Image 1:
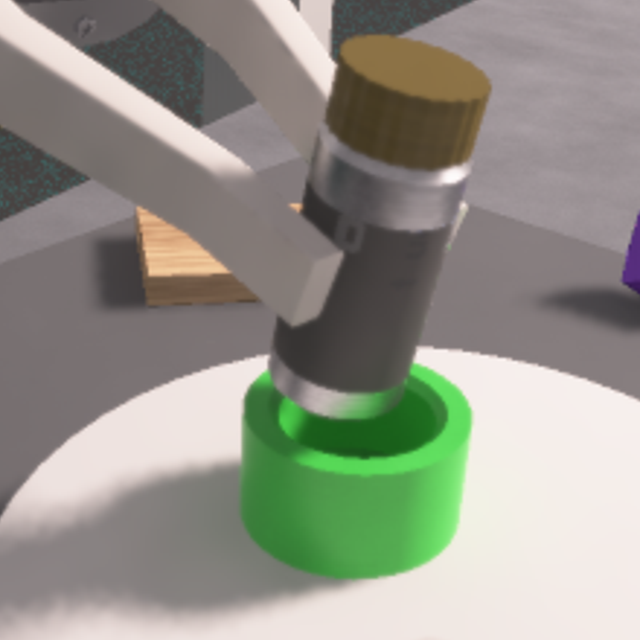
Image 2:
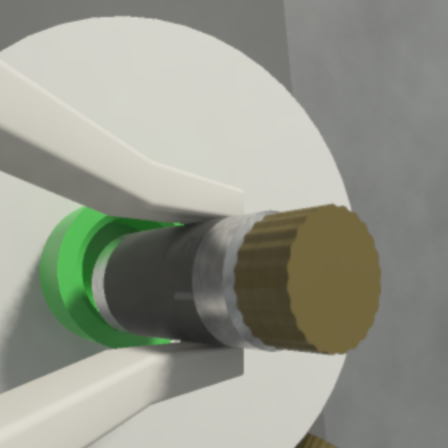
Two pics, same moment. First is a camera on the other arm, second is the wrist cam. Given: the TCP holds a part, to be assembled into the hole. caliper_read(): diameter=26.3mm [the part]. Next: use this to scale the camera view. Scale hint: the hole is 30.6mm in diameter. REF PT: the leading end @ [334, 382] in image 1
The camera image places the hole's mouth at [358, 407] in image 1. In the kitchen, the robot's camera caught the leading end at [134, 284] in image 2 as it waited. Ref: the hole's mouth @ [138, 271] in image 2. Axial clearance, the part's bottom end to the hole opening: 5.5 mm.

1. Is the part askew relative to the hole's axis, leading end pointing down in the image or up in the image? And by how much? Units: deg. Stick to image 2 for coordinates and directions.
Down, 1°
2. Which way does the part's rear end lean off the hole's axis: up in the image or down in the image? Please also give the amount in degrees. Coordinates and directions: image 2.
Up, 1°
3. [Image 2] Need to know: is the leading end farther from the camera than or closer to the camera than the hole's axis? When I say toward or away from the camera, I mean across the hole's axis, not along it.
Closer
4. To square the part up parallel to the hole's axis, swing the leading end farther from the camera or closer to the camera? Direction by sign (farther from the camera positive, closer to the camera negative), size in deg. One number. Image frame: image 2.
11
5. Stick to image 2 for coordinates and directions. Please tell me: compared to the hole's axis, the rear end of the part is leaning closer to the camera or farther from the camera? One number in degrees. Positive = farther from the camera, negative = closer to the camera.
11
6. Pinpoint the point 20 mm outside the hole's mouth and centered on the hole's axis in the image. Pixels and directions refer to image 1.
[366, 315]
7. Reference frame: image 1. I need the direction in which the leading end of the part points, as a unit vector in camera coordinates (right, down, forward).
[-0.24, 0.82, 0.52]
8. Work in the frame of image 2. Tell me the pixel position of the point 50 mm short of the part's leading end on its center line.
[274, 281]
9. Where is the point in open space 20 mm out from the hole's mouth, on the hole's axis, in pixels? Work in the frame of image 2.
[168, 269]
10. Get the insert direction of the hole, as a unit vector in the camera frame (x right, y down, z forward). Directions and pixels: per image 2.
[-0.46, 0.00, 0.89]
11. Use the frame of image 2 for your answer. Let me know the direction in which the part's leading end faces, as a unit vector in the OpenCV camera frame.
[-0.61, 0.01, 0.79]
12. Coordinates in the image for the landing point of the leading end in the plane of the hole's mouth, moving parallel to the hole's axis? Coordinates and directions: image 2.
[126, 284]
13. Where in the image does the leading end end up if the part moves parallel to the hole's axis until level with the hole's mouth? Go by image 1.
[332, 406]
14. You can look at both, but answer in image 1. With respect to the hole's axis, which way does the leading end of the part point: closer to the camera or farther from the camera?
Farther
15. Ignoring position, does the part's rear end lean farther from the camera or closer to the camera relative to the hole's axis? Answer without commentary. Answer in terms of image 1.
Closer
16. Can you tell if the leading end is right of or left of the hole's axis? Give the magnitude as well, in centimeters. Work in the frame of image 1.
Left, 0.49 cm
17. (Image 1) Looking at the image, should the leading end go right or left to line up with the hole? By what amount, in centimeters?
Right, 0.49 cm
